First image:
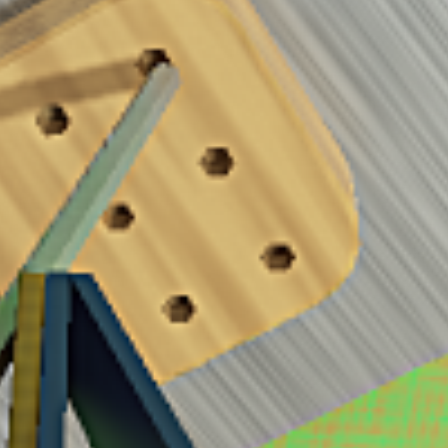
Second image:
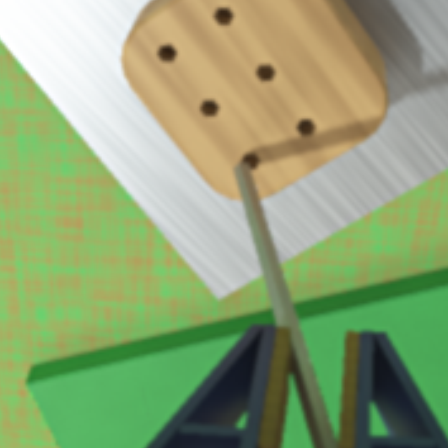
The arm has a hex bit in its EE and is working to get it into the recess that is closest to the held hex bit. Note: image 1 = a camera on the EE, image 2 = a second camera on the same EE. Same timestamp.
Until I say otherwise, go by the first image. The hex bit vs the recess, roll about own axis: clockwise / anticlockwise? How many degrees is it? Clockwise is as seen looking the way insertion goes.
Unclear from this view: somewhere between 32.0 deg clockwise and 1.0 deg anticlockwise. I'd look again from closer, or from another side.
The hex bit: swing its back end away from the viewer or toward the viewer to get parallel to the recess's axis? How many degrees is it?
Away, 0.1 deg
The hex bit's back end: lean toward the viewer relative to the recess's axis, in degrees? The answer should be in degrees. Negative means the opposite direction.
0.1
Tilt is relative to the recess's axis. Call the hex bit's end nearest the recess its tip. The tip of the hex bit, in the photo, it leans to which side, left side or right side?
right
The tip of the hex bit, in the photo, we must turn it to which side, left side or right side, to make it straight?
left
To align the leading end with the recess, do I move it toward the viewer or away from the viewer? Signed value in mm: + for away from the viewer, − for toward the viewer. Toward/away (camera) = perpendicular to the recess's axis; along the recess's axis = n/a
-0.1
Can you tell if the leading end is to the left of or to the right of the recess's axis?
Right
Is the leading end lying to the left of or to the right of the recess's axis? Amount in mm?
Right, 1.2 mm
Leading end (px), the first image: (165, 77)
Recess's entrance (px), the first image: (153, 63)
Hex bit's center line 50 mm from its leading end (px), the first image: (21, 306)
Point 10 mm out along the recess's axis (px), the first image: (151, 101)
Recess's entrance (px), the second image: (250, 161)
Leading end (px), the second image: (242, 169)
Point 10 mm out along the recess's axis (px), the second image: (246, 188)
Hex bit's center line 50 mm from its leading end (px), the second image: (291, 335)
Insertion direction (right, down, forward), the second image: [-0.03, -0.56, 0.83]
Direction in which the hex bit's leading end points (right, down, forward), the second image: [-0.22, -0.55, 0.80]
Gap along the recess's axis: 3.3 mm
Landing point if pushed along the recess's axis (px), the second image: (243, 161)
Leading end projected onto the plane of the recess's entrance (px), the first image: (166, 65)
